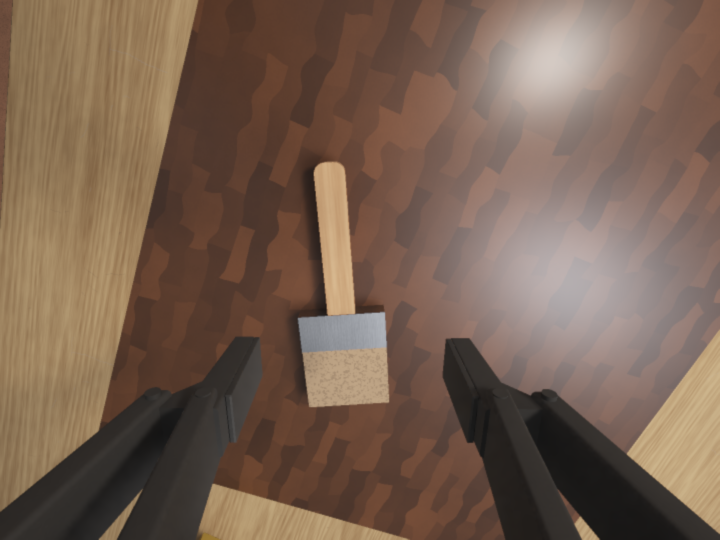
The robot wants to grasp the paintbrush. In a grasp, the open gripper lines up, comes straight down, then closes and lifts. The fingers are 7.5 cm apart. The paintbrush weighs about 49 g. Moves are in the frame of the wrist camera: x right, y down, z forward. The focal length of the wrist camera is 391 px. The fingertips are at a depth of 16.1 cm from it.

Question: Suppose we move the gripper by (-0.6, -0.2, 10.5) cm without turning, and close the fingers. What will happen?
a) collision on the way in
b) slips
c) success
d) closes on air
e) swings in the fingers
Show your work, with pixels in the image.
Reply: Open fingertips: (291, 319) and (402, 320)
Their height above the table: 0.7 cm
Way in: clear.
The fingers overlap it by 0.6 cm from their tips.
Width at the pads: 5.8 cm
Once gripped, the pads press on it head-on.
Weight: about 49 g
Center of mass: (342, 319), 0.1 cm horizontally from the middle of where it's gripped
The pads can hold that.
Answer: c

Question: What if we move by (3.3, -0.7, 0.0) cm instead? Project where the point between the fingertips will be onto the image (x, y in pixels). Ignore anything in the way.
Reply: (432, 340)

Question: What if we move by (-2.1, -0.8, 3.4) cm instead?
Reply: (311, 326)
